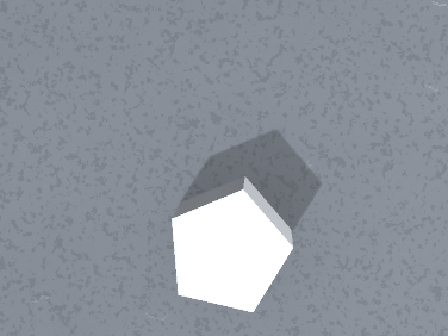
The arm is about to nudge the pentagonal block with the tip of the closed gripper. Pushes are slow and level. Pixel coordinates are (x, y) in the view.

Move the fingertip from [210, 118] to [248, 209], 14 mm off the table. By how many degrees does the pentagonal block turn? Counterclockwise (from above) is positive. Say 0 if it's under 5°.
-26
